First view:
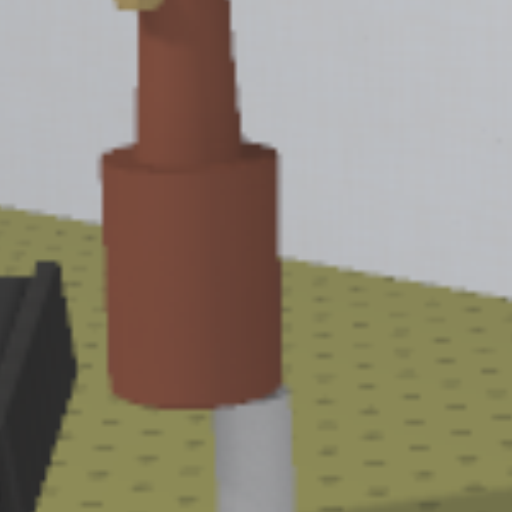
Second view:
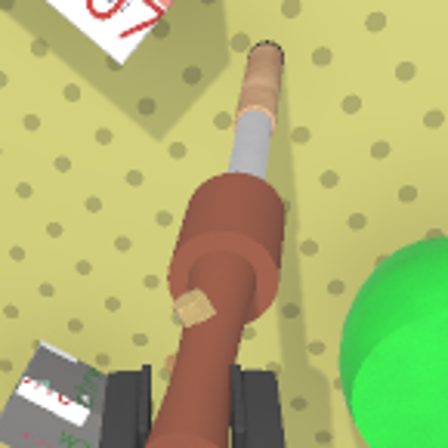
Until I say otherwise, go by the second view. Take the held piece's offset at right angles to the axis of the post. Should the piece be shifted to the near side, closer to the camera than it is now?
No
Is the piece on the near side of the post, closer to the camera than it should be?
Yes
